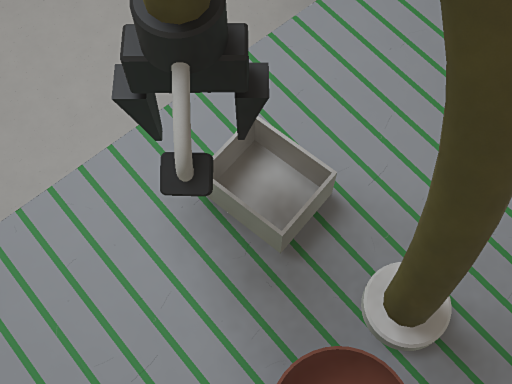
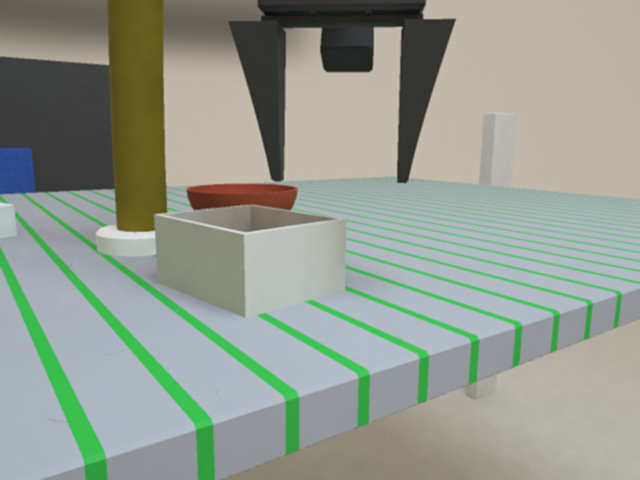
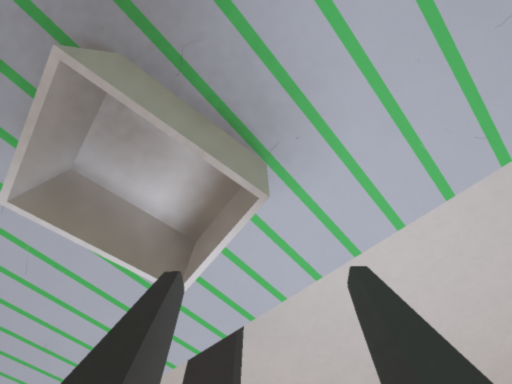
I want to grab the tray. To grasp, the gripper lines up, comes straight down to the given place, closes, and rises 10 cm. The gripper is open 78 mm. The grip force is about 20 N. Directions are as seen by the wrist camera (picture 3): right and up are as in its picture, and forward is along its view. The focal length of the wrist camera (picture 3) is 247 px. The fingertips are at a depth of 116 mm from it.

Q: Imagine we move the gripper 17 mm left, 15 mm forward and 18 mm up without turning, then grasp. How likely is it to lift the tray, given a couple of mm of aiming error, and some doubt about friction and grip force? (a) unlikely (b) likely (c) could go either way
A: a

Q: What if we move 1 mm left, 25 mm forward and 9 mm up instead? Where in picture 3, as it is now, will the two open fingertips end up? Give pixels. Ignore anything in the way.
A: (194, 248) and (330, 244)

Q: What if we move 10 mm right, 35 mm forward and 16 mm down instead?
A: (216, 285) and (343, 281)

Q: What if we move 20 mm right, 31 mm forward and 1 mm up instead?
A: (231, 259) and (362, 255)

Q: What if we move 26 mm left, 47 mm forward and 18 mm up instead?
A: (164, 227) and (281, 223)

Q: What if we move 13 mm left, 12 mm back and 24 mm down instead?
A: (144, 344) and (328, 341)

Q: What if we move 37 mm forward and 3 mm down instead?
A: (200, 263) and (325, 260)

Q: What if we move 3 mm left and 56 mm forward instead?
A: (202, 251) and (314, 247)
